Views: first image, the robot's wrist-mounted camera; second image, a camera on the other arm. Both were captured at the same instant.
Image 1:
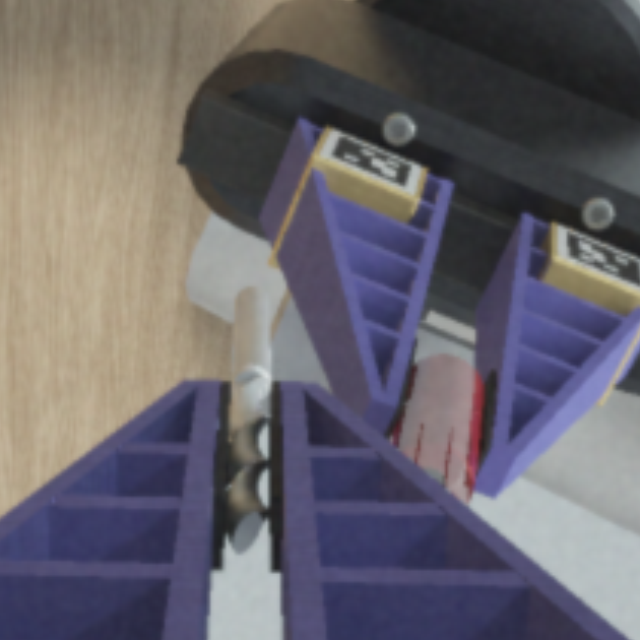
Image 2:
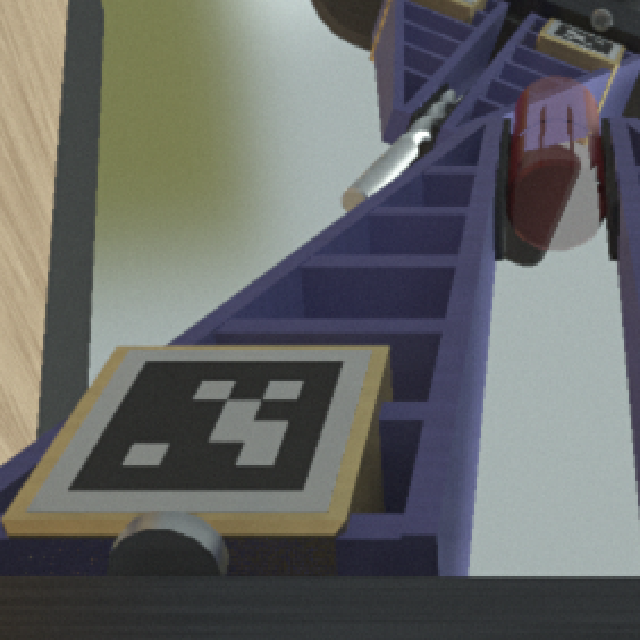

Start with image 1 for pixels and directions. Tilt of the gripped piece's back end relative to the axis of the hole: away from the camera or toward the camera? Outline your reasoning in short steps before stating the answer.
Leading end at (252, 302)
50 mm back along its center line: (247, 505)
If it were straight, that would be at (138, 528)
The difference has a component of 48.8 px toward the camera
At about 11.56 px/mm, that's 48.8 / 11.56 = 4.2 mm
Its back end leans asin(4.2 / 50) = 5° that way, so its leading end points away from the camera
Final answer: Toward

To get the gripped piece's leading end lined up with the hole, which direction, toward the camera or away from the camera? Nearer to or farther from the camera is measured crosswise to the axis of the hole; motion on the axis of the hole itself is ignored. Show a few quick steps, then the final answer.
Leading end at (252, 302), hole at (428, 483)
Gap along the axis ≈ 2.6 mm
Pushed straight in, it lands at (256, 293)
Its miss has a component of 132.5 px toward the camera
Scale that way ≈ 8.47 px/mm
Offset = 132.5 / 8.47 = 15.6 mm
Final answer: Away

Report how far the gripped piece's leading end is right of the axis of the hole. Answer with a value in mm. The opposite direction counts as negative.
-23.6
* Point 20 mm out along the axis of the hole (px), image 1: (414, 574)
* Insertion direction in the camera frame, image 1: [0.18, -0.40, 0.90]
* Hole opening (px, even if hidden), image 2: (556, 115)
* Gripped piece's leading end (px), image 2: (354, 202)
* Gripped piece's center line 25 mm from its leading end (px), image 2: (406, 147)
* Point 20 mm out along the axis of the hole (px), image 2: (556, 63)
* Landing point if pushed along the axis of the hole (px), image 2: (351, 211)

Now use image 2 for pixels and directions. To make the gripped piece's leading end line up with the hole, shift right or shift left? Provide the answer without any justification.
Right

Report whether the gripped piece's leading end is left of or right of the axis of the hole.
Left
